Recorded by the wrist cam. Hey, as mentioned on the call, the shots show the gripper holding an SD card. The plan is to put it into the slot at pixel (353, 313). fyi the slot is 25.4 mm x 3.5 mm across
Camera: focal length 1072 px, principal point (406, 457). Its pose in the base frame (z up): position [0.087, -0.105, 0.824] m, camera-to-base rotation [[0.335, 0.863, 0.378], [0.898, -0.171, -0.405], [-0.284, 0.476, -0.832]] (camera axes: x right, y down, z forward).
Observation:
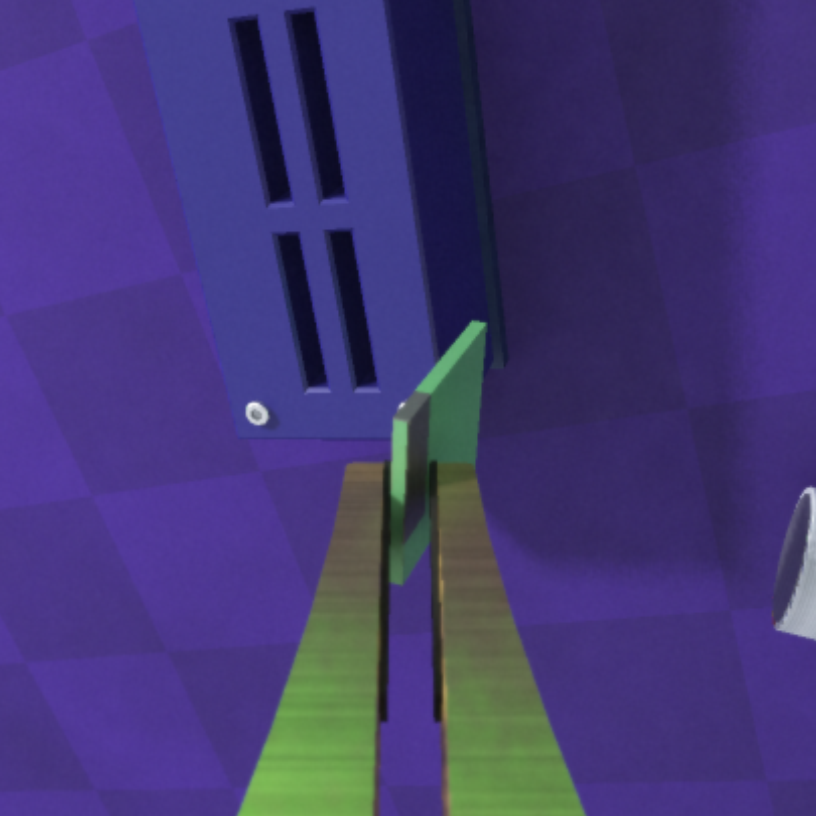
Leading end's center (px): (474, 397)
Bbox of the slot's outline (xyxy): [327, 232, 376, 389]
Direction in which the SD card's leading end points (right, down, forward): [0.35, -0.46, 0.82]
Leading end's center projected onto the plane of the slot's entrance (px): (484, 377)

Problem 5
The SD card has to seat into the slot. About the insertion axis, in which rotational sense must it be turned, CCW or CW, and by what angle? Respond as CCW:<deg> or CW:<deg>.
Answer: CCW:11

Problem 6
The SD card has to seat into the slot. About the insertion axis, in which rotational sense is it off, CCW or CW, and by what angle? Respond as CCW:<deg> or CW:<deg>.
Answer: CW:11

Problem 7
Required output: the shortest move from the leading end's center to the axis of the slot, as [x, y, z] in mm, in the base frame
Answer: [-14.8, -16.9, 0.0]

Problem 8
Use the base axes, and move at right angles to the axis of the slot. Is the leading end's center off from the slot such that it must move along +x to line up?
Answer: No

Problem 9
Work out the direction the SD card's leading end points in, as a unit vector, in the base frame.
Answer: [0.03, 0.06, -1.00]

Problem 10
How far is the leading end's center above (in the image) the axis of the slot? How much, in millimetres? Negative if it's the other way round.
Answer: -8.0
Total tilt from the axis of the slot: 4°
